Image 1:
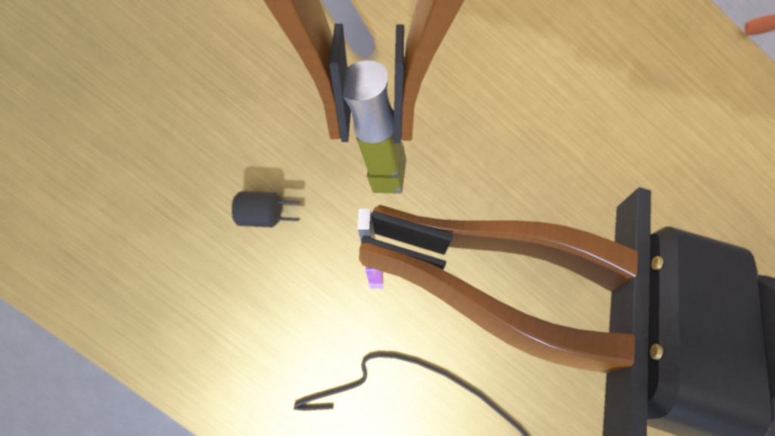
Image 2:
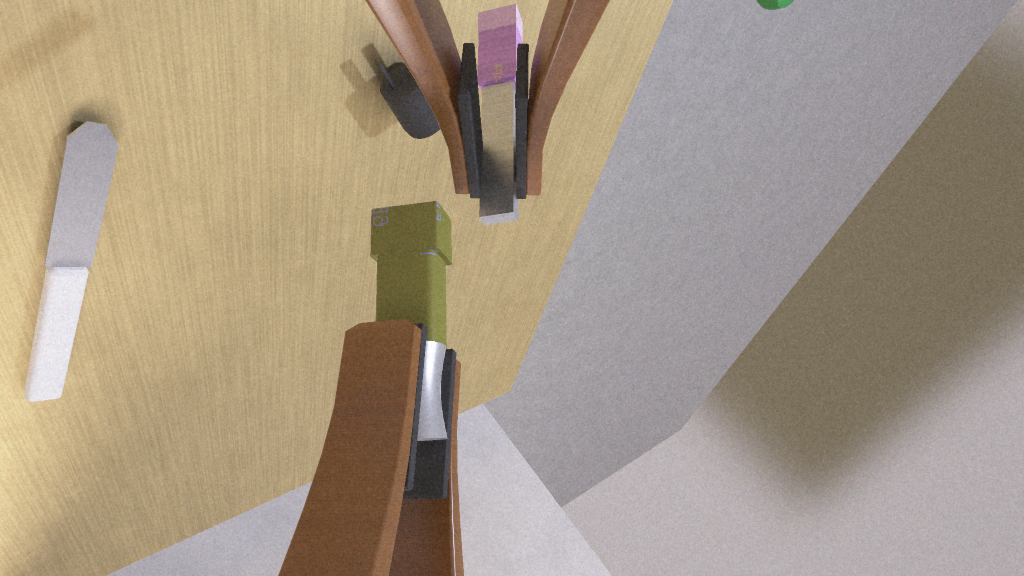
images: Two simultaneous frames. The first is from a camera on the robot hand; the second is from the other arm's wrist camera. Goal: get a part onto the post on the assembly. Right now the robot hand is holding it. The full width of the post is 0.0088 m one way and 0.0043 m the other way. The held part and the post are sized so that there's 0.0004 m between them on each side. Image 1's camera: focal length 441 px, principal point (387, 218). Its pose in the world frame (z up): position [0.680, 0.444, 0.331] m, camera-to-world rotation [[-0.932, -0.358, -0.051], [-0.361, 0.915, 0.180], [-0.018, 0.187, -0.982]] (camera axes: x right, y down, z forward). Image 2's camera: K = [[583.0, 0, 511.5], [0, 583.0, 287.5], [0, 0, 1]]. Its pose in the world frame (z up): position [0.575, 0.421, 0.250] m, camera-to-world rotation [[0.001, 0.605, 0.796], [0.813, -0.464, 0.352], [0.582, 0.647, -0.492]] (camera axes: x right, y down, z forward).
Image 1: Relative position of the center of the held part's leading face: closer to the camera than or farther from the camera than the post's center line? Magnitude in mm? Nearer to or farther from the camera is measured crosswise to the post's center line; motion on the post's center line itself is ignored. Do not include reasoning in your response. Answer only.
17.0 mm farther
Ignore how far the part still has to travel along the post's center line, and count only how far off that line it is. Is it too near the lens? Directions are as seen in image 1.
No
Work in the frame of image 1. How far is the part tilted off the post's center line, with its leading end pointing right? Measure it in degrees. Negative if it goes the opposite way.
5.7
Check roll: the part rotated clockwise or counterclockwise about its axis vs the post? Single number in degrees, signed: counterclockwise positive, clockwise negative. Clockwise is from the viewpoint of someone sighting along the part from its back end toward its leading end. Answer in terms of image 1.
-5.9
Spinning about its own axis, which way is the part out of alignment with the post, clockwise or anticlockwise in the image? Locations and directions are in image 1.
It's out clockwise.
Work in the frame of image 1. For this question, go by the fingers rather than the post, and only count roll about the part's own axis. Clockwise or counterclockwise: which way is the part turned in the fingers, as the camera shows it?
clockwise
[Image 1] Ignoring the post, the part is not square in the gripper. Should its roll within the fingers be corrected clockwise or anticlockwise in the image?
Anticlockwise
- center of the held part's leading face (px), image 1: (389, 175)
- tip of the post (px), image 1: (363, 219)
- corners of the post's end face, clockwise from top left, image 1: (358, 208), (370, 208), (369, 229), (357, 229)
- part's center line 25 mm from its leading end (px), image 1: (379, 137)
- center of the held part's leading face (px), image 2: (412, 214)
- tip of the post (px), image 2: (498, 218)
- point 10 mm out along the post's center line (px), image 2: (498, 255)
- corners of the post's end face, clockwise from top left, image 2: (479, 217), (513, 212), (518, 220), (484, 225)
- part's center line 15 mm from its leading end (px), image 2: (412, 273)
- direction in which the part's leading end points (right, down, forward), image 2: [-0.05, -0.96, 0.29]
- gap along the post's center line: 0.9 mm
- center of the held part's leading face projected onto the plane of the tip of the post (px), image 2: (412, 211)
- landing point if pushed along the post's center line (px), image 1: (389, 176)
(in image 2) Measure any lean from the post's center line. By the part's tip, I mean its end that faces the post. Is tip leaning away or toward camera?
toward
